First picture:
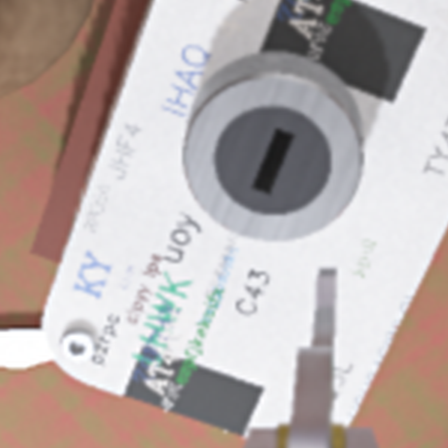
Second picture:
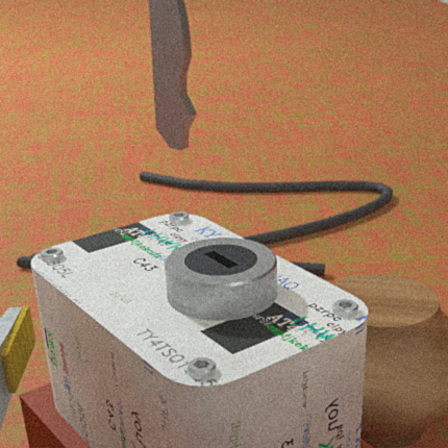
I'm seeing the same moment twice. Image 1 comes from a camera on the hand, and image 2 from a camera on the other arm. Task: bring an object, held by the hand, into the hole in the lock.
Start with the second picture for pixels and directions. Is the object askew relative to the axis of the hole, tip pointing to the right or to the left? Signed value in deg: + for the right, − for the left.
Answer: -1

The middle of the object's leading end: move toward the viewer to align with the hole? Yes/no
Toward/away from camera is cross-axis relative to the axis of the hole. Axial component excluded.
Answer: no

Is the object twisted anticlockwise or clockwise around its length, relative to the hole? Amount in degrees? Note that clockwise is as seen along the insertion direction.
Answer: anticlockwise, 22°

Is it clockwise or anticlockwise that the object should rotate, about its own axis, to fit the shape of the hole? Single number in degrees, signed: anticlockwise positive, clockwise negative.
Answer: -22
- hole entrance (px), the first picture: (272, 161)
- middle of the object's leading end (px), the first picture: (327, 277)
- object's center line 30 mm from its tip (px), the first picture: (317, 425)
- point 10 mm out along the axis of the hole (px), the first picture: (269, 197)
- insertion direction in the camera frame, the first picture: [0.02, -0.54, 0.84]
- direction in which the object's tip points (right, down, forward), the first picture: [0.04, -0.53, 0.84]
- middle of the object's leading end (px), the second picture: (179, 147)
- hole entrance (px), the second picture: (220, 259)
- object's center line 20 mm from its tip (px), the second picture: (173, 25)
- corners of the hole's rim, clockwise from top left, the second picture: (203, 254), (213, 250), (238, 265), (228, 268)
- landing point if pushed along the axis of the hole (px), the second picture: (187, 269)
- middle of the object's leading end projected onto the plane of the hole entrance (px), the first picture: (329, 186)

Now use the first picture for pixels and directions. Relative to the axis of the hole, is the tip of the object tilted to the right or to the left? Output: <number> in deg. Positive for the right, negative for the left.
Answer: +1
